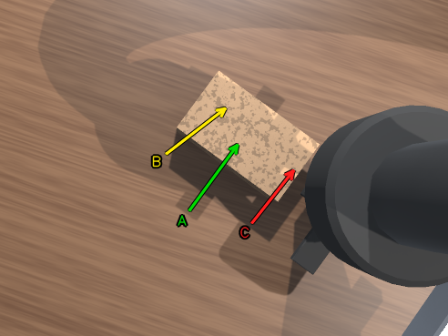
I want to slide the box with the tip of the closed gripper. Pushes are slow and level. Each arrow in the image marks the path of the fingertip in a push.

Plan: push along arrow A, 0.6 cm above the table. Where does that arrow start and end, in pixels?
From [189, 210] to [237, 145]

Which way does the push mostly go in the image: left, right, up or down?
up

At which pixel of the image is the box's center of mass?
[245, 137]

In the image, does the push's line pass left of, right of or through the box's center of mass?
Through it

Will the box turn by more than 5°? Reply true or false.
false
